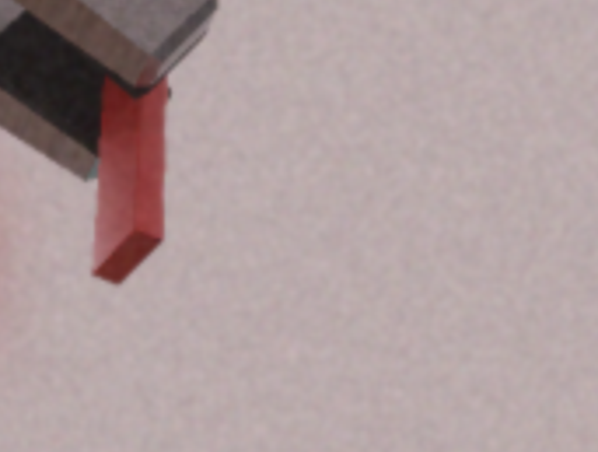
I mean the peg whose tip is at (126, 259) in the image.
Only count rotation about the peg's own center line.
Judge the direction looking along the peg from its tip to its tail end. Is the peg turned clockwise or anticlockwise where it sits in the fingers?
Clockwise
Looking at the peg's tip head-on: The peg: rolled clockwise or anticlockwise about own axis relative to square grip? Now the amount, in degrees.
Clockwise, 15°
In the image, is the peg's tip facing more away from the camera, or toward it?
Toward
